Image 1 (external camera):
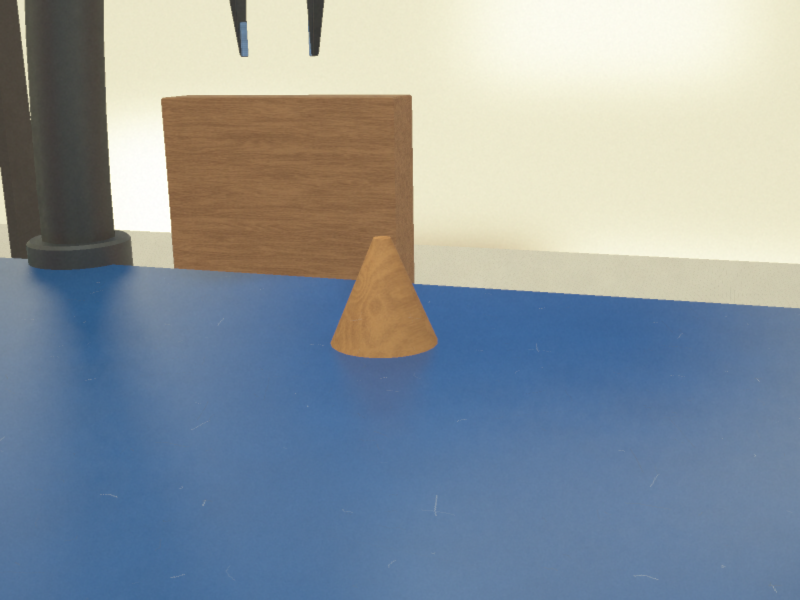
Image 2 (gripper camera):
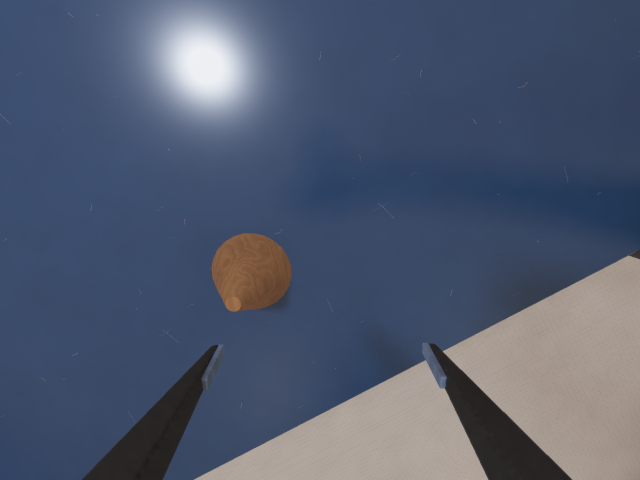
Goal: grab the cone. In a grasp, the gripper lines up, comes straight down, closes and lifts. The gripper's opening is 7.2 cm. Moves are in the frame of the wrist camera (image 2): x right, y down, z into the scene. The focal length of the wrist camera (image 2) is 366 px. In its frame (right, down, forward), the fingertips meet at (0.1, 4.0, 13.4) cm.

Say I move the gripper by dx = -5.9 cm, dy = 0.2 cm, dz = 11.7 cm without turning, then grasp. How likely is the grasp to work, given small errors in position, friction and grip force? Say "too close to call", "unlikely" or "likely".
too close to call

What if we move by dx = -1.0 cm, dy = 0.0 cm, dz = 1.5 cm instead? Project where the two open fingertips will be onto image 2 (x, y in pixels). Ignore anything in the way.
(211, 337) and (387, 336)

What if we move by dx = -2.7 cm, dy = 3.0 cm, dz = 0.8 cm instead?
(160, 420) and (345, 419)

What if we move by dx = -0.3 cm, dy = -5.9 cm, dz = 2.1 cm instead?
(231, 194) and (401, 192)

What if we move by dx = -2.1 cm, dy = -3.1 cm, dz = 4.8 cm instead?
(207, 258) and (351, 257)
